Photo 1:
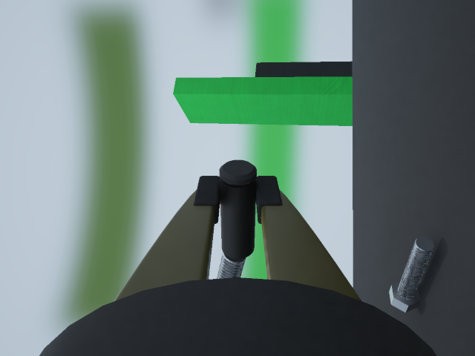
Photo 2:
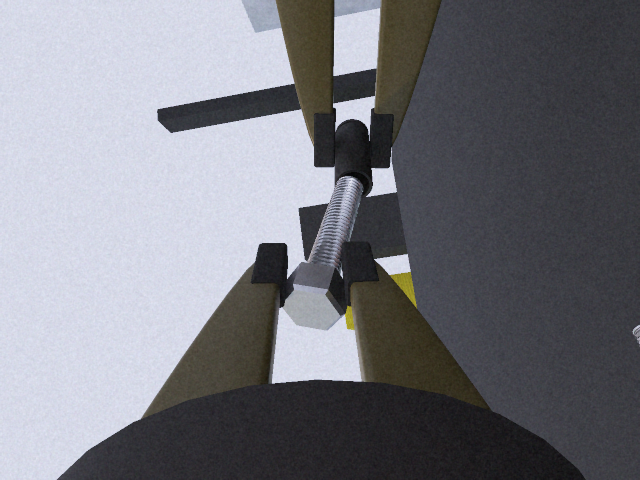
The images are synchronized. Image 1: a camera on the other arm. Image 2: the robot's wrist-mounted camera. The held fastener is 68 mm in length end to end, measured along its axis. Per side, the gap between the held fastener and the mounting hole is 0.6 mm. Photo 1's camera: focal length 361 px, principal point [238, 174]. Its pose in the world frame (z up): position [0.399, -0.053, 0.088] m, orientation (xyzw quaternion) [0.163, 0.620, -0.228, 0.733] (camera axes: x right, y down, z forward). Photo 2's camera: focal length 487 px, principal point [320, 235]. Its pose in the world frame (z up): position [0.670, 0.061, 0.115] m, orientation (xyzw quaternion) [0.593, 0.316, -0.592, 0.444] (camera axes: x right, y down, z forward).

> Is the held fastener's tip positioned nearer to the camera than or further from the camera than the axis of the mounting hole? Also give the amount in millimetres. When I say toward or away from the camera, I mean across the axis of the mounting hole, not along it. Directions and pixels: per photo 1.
1.0 mm nearer

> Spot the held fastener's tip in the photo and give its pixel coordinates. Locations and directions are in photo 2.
[349, 187]

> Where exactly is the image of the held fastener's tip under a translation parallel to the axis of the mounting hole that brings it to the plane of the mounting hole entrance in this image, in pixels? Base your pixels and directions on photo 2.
[349, 183]

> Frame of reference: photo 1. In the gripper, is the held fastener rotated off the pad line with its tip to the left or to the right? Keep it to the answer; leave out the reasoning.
right

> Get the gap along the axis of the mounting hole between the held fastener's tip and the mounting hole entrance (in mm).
3.1

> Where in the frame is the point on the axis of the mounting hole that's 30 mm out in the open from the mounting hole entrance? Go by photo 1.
[238, 289]

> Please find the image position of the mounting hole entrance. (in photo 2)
[353, 185]

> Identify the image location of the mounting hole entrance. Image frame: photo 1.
[238, 247]

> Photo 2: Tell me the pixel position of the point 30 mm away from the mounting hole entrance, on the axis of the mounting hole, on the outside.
[354, 230]

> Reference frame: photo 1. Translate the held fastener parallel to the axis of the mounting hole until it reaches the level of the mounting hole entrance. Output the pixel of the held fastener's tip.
[234, 249]

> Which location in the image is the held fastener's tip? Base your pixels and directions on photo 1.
[234, 253]

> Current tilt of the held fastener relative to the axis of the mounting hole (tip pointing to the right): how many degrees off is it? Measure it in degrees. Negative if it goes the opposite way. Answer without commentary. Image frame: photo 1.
11

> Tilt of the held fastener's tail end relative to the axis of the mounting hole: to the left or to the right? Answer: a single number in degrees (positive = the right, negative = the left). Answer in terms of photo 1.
-11

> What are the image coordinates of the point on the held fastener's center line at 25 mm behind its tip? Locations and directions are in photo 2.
[337, 224]
